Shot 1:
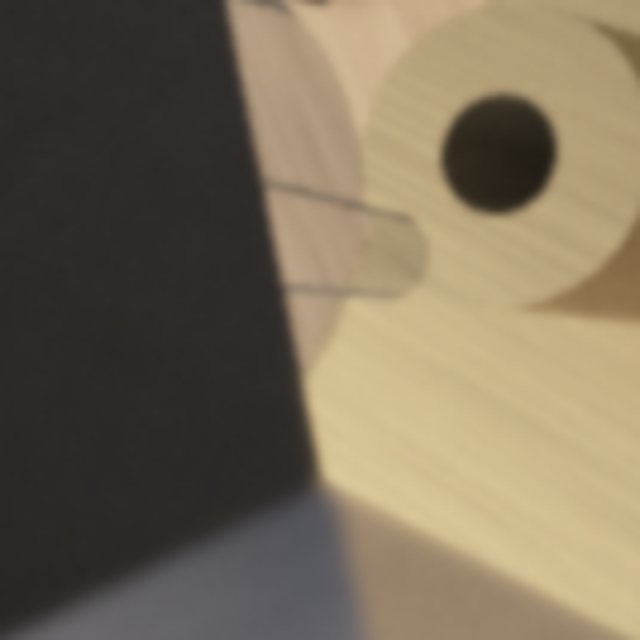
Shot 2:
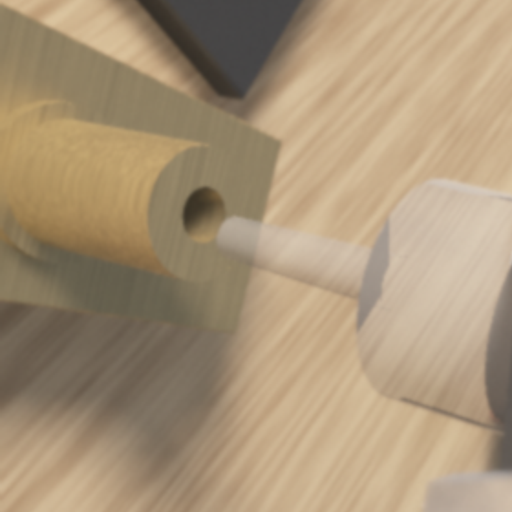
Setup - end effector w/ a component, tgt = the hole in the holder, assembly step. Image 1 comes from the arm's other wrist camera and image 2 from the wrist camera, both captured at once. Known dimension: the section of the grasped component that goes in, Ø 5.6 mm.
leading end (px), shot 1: (386, 255)
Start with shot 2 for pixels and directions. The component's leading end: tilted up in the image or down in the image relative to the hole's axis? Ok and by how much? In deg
up, 2°
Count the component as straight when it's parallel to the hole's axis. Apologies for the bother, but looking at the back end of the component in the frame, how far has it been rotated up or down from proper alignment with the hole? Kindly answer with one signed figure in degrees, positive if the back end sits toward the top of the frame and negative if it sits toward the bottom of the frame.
-2°
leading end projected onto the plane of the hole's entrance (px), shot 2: (162, 221)
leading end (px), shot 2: (232, 237)
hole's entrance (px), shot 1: (498, 154)
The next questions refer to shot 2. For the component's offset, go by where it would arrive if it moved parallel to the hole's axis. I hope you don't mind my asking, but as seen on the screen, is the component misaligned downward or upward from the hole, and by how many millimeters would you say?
Downward, 2 mm
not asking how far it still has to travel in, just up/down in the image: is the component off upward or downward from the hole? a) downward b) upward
a
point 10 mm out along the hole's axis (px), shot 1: (400, 133)
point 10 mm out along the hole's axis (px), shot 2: (273, 229)
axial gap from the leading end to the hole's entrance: 10 mm
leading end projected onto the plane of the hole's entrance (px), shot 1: (484, 269)
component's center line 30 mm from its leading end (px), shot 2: (479, 306)
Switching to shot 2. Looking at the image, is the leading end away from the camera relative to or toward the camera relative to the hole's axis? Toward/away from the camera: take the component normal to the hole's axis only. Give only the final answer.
toward
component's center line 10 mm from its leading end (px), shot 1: (284, 238)
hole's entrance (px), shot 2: (204, 214)
